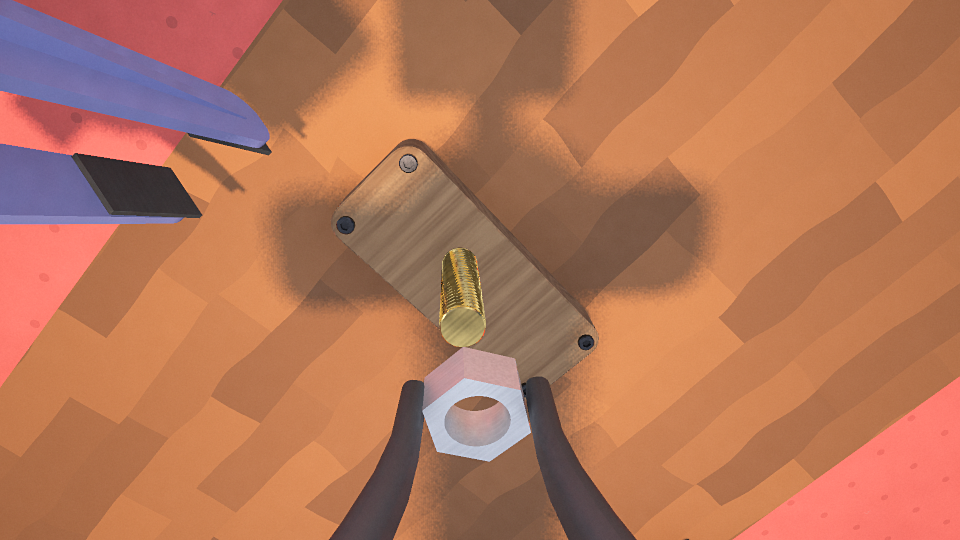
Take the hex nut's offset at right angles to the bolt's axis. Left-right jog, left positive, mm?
2.1 mm

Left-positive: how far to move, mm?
2.1 mm

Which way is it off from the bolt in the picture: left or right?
Right

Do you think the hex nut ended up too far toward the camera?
No

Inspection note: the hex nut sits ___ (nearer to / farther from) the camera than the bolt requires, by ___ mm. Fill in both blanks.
Farther from, 2.5 mm

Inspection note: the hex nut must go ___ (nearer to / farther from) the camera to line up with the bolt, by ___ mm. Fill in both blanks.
Nearer to, 2.5 mm

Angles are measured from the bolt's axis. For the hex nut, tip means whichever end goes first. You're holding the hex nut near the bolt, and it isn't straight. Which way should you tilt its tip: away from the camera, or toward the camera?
away

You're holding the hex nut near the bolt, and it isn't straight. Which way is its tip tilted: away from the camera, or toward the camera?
toward

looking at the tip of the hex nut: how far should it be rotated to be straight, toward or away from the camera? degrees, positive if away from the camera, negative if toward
+5.6°
